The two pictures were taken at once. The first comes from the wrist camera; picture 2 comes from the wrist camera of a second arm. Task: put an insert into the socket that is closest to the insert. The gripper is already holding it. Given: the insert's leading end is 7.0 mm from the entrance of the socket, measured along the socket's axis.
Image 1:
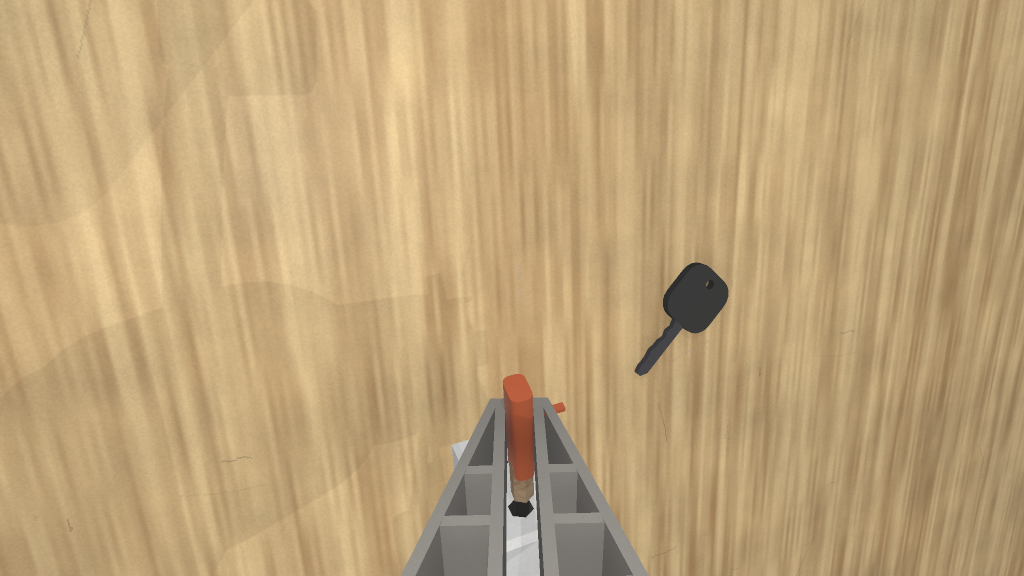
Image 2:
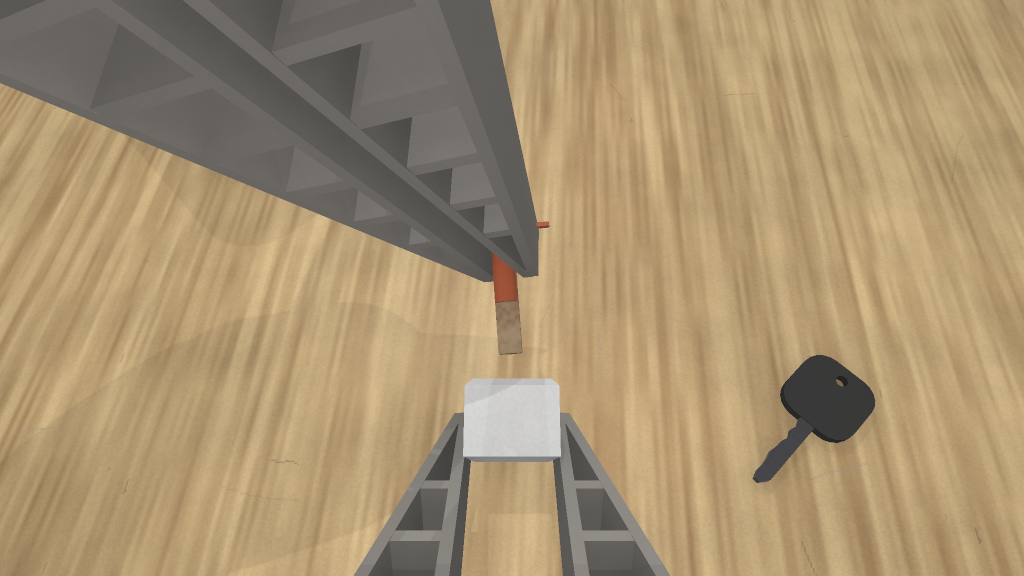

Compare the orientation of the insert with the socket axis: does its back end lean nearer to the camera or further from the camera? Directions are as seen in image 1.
Nearer
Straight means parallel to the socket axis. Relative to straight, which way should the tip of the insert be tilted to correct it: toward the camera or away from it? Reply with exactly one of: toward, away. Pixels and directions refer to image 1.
toward
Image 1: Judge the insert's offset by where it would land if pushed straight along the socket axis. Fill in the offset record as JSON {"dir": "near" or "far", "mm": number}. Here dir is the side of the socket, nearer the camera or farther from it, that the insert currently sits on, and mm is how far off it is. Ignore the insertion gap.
{"dir": "near", "mm": 1.5}
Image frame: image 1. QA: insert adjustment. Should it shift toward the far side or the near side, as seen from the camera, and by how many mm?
Far side, 1.5 mm
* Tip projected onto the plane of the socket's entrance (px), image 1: (522, 511)
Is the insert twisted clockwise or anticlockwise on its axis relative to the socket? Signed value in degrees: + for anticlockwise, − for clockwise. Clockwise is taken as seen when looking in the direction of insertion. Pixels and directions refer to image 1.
-4.0
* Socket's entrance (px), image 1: (520, 507)
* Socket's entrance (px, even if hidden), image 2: (510, 384)
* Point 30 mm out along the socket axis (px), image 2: (510, 264)
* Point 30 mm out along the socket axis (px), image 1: (518, 423)
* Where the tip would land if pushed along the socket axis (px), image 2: (510, 383)
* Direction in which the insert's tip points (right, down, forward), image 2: [0.07, 0.99, -0.15]
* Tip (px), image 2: (510, 353)
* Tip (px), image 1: (522, 493)
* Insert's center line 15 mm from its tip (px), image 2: (506, 291)
